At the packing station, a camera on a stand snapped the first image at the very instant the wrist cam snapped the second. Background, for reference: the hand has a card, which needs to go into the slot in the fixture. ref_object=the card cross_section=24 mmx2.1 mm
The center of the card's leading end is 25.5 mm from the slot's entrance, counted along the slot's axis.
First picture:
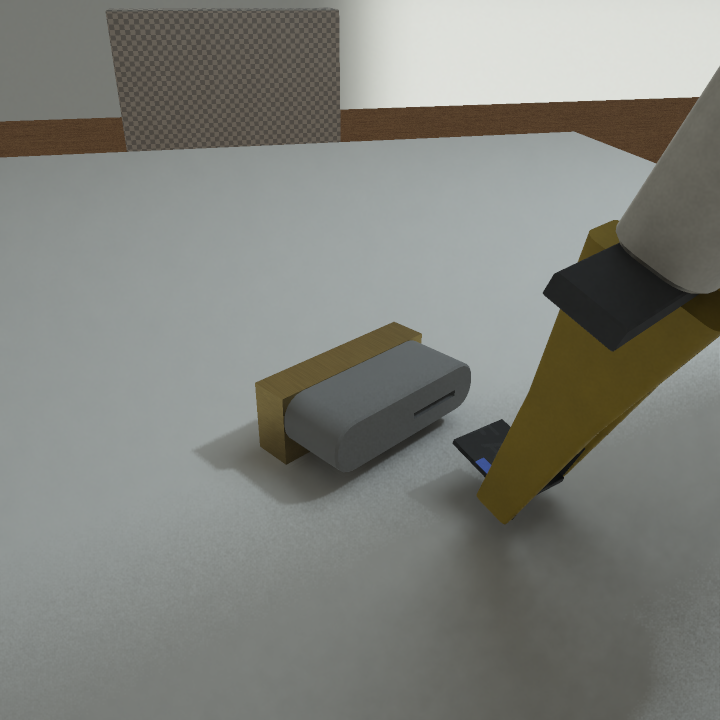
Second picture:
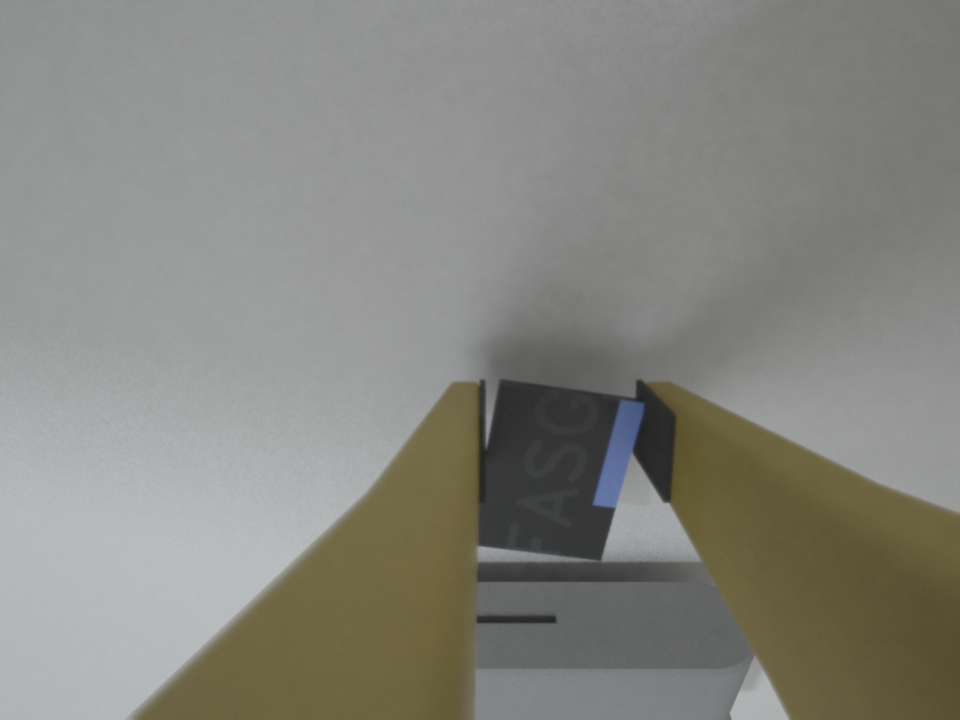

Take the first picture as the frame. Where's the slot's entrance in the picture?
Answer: [434, 404]
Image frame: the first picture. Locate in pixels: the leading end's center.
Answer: [477, 430]
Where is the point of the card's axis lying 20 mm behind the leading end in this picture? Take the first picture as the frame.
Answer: [515, 468]
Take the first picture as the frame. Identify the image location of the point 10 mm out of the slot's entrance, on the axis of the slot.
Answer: [454, 414]
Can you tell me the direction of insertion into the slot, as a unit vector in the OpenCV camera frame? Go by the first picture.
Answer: [-0.70, -0.34, 0.63]
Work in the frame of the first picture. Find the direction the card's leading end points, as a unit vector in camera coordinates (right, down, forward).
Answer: [-0.56, -0.58, 0.59]
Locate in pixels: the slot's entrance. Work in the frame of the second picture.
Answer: [497, 617]
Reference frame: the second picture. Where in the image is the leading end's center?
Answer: [535, 550]
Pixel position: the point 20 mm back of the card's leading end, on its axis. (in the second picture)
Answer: [557, 454]
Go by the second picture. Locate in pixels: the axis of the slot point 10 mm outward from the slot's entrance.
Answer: [498, 587]
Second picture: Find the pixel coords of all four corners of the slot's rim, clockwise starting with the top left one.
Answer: [438, 611], [556, 611], [557, 623], [438, 623]
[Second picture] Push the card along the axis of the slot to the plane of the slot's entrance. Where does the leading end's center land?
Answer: [529, 631]
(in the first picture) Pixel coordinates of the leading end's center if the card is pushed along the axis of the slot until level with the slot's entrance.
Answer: [424, 403]
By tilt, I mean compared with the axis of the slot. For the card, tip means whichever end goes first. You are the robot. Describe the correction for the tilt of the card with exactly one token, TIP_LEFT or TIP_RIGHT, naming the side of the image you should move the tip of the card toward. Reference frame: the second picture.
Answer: TIP_RIGHT
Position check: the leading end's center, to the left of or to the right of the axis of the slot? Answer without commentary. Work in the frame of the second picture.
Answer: right
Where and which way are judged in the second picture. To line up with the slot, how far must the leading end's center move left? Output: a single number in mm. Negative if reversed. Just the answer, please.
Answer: 7
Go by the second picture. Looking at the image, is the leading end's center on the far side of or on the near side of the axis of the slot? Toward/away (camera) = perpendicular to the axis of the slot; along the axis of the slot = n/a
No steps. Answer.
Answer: near side
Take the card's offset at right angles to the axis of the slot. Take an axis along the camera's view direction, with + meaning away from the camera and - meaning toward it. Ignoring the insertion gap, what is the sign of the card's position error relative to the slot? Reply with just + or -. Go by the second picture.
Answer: -
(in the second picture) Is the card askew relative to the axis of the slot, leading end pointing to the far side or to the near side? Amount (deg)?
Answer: 14° to the near side
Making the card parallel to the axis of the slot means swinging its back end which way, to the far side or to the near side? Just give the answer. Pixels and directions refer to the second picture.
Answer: near side
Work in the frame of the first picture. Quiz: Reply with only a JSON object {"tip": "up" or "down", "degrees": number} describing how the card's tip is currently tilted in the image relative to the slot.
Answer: {"tip": "up", "degrees": 16}
